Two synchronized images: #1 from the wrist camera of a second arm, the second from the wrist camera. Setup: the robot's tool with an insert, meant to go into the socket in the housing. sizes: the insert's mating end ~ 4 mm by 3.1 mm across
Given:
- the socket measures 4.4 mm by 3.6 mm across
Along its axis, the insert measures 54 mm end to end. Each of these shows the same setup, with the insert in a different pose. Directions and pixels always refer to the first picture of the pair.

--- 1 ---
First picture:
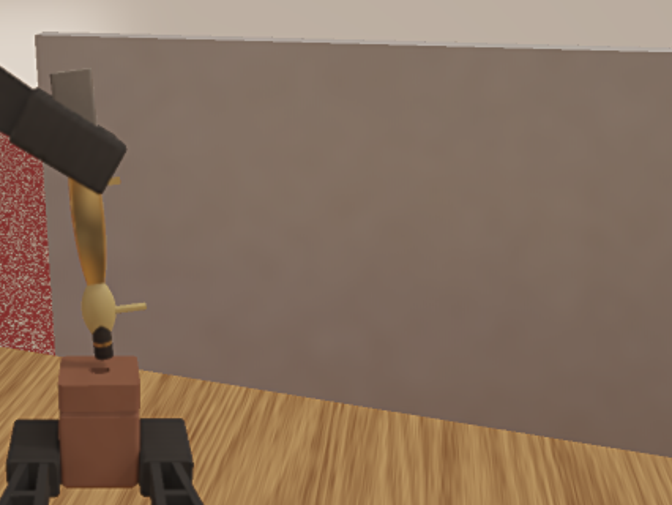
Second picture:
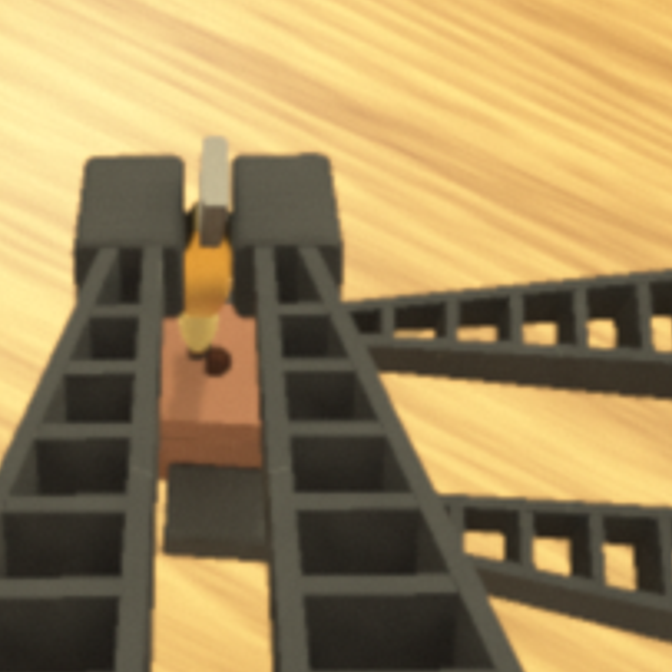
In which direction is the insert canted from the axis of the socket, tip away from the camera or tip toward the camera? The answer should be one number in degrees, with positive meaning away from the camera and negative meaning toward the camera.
3

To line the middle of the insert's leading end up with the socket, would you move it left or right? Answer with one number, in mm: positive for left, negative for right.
1

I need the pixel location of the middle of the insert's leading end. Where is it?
(104, 356)

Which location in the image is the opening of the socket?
(99, 369)

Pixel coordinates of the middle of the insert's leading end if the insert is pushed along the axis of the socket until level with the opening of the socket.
(104, 365)

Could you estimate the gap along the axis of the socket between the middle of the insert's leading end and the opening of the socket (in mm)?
2 mm

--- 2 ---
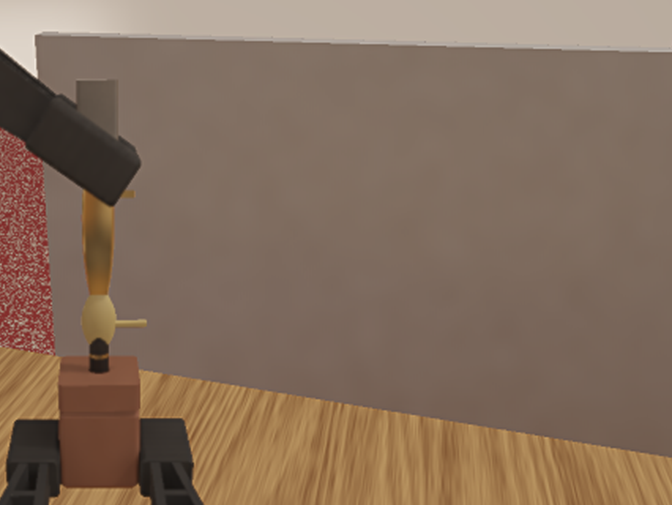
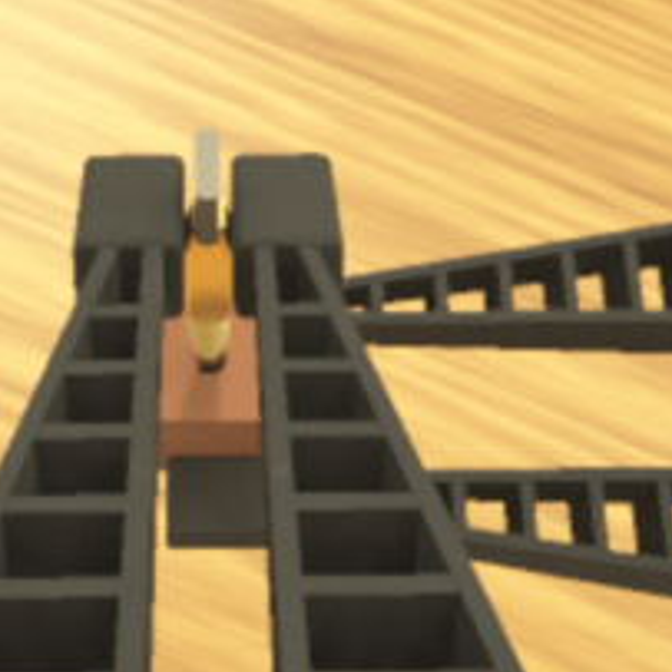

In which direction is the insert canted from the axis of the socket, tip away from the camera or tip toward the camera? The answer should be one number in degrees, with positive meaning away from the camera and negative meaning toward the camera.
0

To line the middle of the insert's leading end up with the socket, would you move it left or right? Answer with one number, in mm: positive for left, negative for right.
0

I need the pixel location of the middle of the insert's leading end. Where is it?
(99, 369)

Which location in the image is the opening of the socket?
(99, 369)

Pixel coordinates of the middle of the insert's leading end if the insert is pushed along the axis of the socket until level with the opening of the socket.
(99, 369)

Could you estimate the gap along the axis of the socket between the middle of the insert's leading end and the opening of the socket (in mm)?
0 mm

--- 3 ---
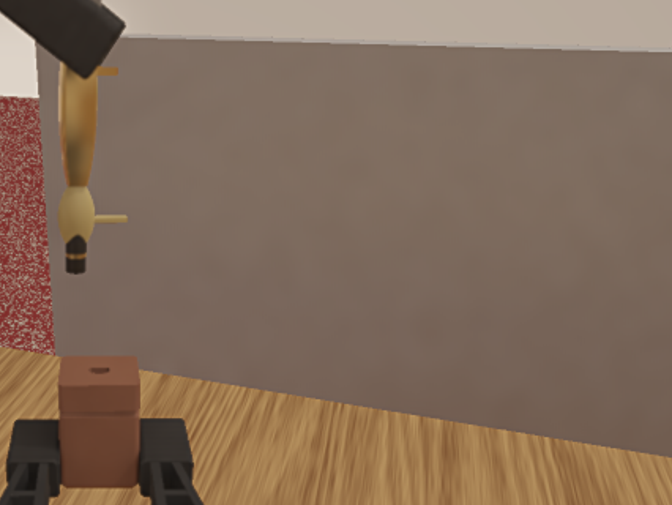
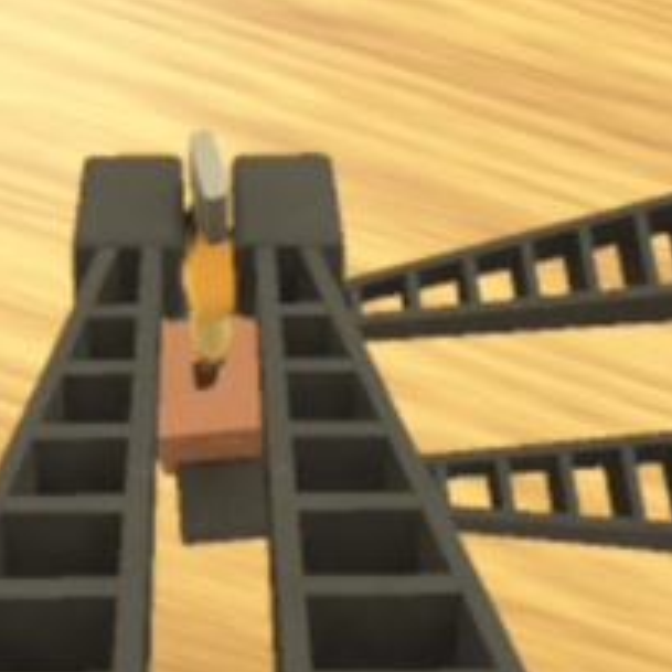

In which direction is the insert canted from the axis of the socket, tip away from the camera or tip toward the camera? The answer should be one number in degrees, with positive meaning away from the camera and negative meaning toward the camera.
4

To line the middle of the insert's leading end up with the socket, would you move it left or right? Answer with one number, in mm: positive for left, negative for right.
-4

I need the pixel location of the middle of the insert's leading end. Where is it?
(75, 271)

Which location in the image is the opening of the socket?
(99, 369)

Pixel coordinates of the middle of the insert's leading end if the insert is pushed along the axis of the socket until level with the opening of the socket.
(77, 373)

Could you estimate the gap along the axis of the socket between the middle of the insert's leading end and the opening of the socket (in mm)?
21 mm

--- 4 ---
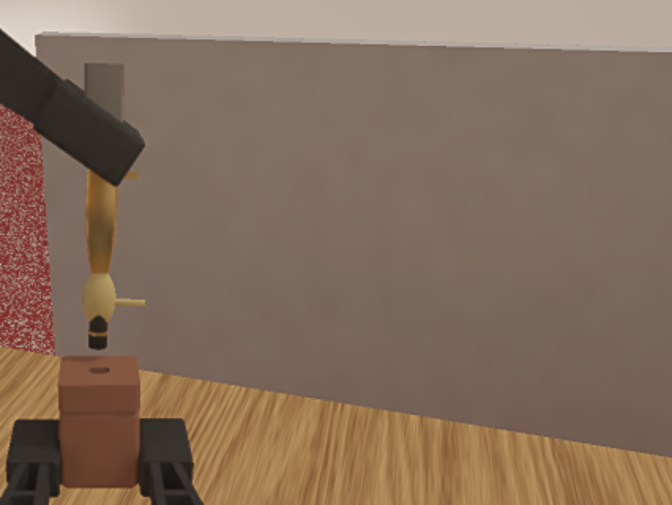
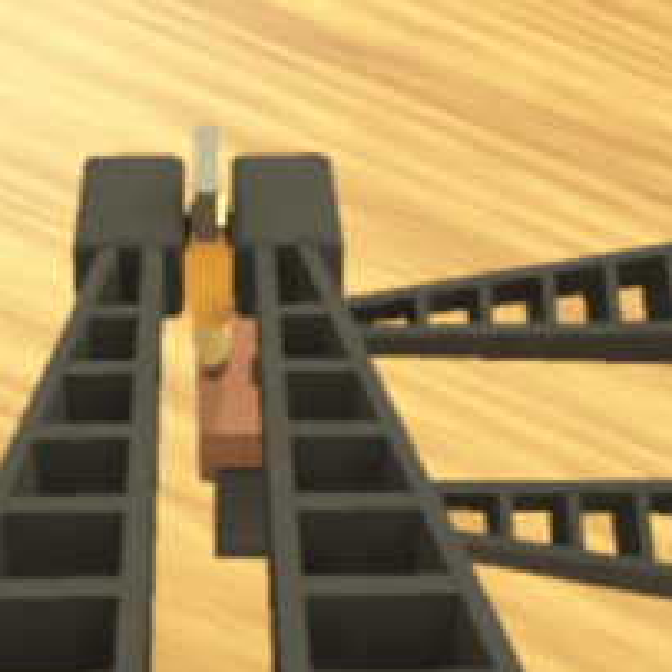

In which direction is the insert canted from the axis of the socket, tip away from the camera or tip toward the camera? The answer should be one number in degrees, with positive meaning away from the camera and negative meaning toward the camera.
0

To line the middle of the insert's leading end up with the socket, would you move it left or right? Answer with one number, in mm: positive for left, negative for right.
0

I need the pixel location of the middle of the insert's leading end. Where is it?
(97, 346)

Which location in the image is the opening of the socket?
(99, 369)

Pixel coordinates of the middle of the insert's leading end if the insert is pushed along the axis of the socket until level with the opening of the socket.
(97, 359)

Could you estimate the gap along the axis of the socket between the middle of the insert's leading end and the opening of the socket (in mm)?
3 mm

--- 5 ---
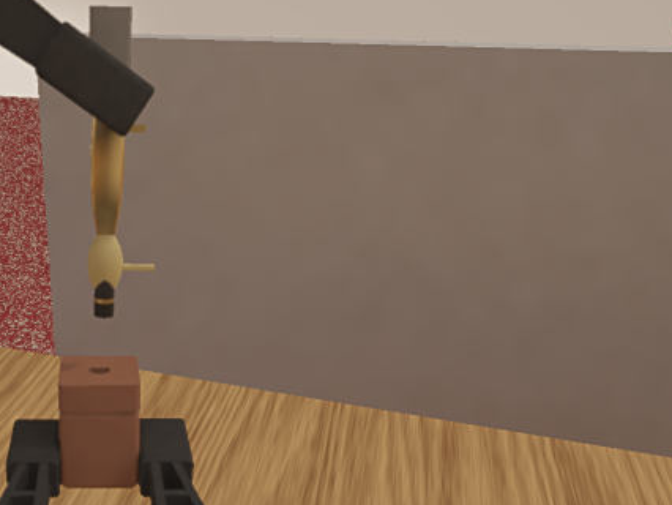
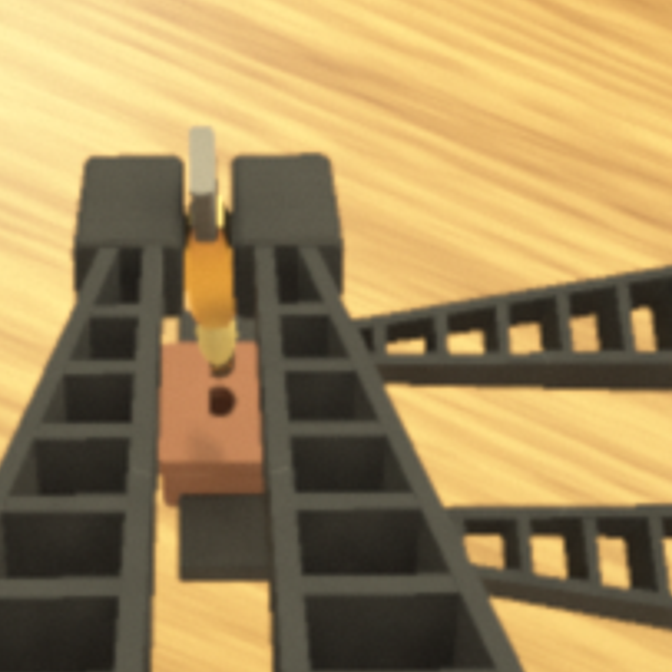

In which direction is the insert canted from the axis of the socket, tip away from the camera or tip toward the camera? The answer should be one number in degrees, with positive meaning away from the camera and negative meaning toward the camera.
-2

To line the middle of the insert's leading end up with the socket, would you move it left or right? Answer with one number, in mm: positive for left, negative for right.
1

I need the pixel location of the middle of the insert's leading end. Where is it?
(103, 315)

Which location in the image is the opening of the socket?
(99, 369)

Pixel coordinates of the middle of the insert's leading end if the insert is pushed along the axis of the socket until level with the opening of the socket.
(104, 369)

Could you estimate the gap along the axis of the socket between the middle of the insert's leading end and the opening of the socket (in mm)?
11 mm

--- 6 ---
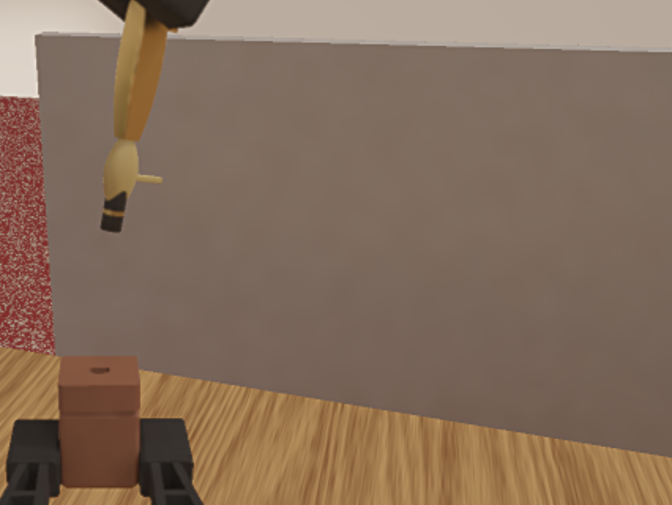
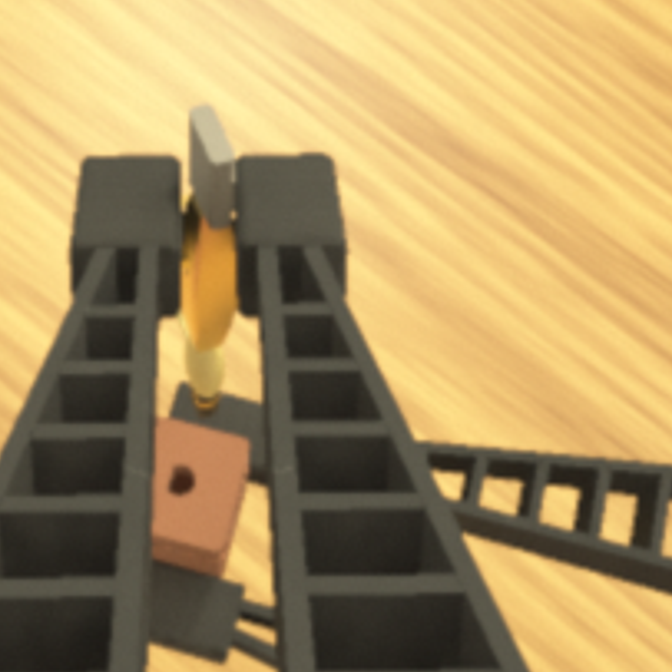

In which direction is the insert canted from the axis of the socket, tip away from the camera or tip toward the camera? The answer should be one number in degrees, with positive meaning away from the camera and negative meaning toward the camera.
-2

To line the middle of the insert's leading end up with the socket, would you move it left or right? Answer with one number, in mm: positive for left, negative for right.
2

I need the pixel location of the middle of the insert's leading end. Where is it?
(110, 230)

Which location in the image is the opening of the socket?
(99, 369)

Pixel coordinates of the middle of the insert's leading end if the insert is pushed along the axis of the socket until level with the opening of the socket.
(110, 375)

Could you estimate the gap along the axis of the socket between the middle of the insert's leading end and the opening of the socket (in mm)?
29 mm
